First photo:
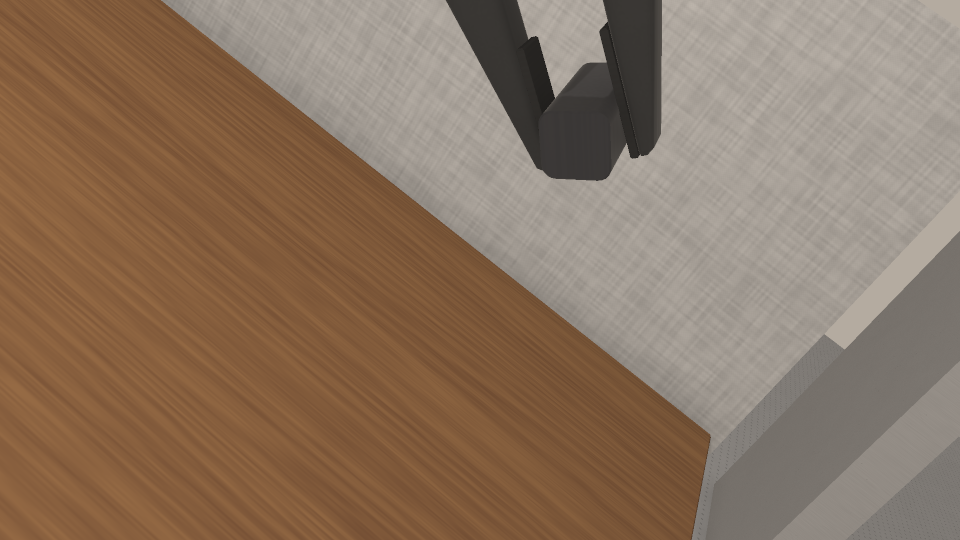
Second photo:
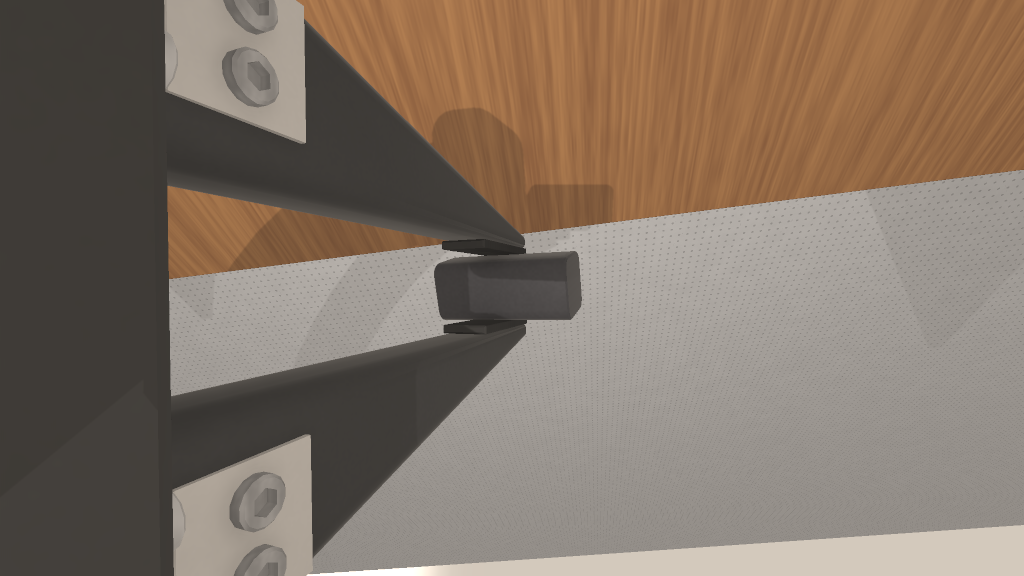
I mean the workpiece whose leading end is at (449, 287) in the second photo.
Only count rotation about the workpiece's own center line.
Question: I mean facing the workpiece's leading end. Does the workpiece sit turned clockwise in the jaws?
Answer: yes
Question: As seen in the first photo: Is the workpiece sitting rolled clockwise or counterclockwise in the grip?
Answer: clockwise
